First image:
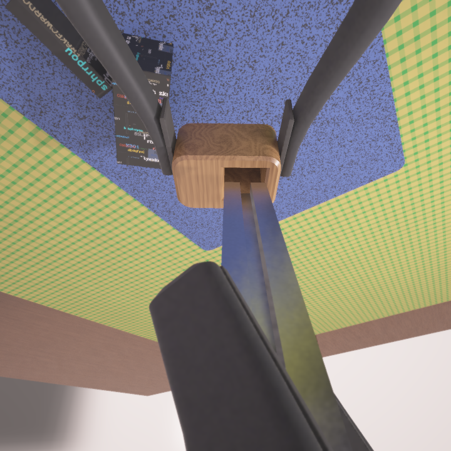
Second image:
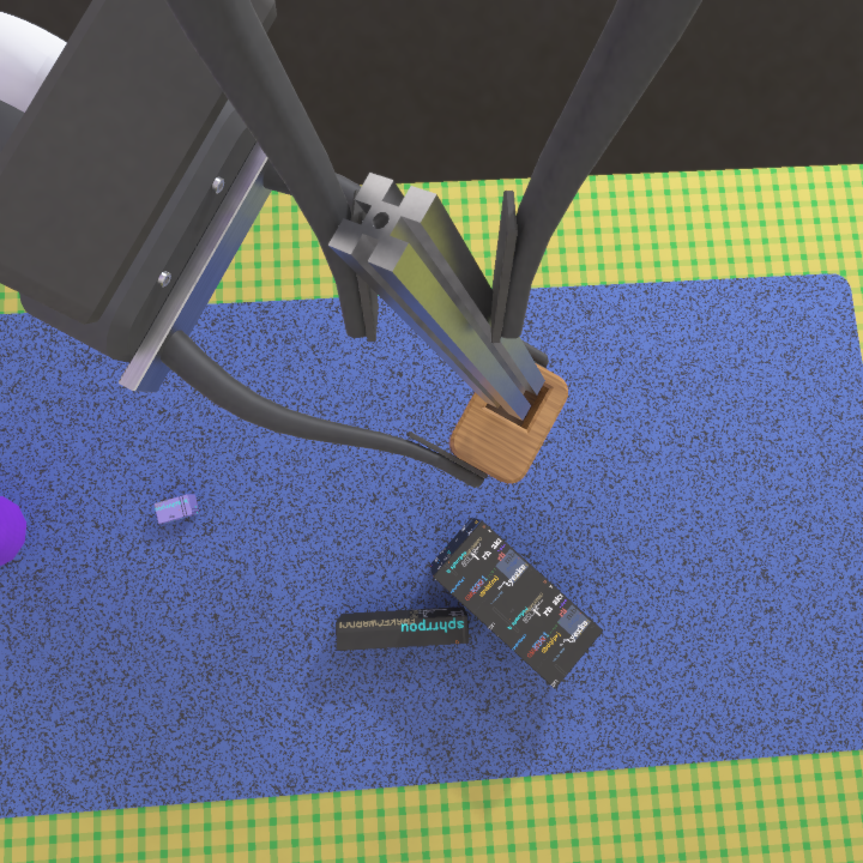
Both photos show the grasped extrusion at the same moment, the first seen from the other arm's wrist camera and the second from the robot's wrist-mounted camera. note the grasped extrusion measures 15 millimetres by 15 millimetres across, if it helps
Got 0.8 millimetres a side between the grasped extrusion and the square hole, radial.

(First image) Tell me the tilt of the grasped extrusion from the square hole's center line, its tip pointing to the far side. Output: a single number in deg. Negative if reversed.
24
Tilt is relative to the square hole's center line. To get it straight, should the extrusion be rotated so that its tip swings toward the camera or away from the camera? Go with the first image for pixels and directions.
Toward the camera
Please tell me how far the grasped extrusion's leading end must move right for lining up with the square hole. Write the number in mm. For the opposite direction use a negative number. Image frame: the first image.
0.2
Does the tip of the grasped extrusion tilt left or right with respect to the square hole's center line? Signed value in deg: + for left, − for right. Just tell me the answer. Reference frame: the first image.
2
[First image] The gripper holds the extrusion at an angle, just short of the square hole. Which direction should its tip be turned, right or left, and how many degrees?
Right, 2 degrees
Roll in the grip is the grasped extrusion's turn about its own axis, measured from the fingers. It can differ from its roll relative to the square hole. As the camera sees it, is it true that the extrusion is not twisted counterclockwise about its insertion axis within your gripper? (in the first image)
Yes
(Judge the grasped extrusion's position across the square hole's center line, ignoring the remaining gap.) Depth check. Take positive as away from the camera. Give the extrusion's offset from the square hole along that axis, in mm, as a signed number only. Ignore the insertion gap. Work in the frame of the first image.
-3.0
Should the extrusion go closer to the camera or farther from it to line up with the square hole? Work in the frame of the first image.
Farther
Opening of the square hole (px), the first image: (244, 185)
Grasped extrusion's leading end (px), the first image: (244, 201)
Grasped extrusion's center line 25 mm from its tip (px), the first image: (247, 234)
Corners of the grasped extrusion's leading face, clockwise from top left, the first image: (224, 181), (265, 182), (262, 219), (223, 218)
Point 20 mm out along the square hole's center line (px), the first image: (245, 224)
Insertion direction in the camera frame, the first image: [0.02, -0.79, 0.61]
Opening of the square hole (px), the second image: (517, 397)
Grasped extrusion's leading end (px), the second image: (514, 391)
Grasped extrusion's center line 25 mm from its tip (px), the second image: (494, 365)
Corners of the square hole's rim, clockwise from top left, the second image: (508, 365), (549, 388), (527, 429), (485, 406)
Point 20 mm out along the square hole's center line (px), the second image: (526, 391)
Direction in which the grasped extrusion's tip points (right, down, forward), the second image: [0.36, 0.23, 0.90]
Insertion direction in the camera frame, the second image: [0.00, 0.03, 1.00]
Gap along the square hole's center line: 11.6 mm
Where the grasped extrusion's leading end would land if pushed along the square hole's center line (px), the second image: (509, 394)
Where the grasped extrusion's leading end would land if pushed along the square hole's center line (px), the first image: (243, 179)
